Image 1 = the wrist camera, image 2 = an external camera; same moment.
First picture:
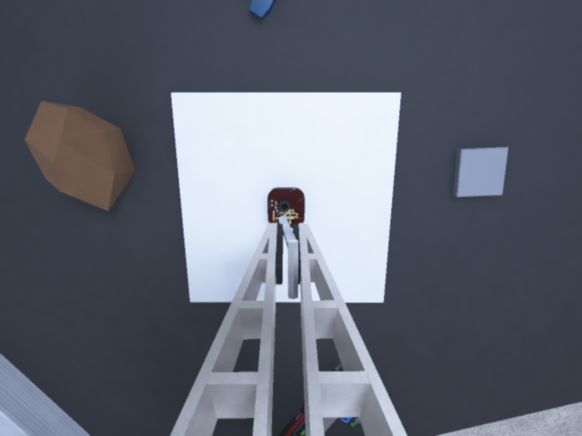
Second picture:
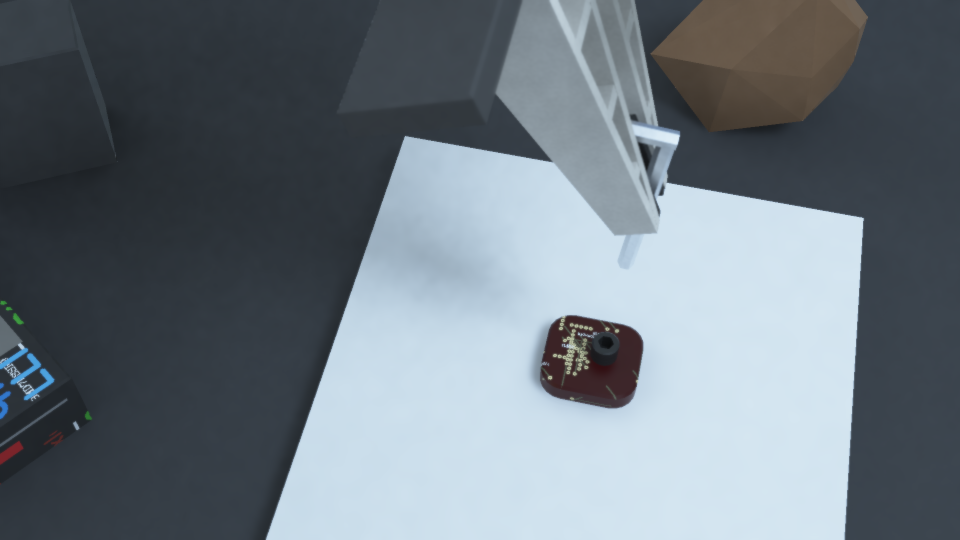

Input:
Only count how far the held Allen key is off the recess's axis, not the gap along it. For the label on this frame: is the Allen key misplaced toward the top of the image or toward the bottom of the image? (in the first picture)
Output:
Top
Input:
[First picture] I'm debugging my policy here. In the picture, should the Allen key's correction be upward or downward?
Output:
Downward
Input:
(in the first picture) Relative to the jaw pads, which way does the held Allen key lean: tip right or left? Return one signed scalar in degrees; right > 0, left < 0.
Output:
-4.8
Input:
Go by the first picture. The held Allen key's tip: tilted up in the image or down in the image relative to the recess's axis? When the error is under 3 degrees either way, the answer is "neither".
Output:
down
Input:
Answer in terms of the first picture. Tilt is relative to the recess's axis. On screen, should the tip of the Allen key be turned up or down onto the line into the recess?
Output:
up
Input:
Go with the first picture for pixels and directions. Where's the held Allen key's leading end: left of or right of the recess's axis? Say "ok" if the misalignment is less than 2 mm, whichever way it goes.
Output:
ok
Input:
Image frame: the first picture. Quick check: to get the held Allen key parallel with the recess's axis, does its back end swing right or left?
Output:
left
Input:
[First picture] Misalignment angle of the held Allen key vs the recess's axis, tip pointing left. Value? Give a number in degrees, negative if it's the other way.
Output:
5.6
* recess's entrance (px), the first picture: (284, 206)
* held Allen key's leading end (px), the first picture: (282, 219)
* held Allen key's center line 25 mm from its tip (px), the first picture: (286, 230)
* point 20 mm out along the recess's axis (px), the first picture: (283, 214)
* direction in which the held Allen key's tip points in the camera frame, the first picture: [-0.09, -0.17, 0.98]
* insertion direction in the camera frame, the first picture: [0.00, -0.25, 0.97]
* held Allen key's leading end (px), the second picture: (625, 263)
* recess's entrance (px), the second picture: (605, 342)
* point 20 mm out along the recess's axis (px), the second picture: (613, 298)
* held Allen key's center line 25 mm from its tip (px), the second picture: (644, 206)
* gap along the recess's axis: 34.6 mm
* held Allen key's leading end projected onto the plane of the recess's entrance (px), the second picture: (610, 342)
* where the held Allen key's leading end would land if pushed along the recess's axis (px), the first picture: (284, 204)
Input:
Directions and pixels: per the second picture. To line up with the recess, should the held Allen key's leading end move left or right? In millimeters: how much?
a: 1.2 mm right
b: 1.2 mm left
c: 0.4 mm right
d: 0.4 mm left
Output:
b
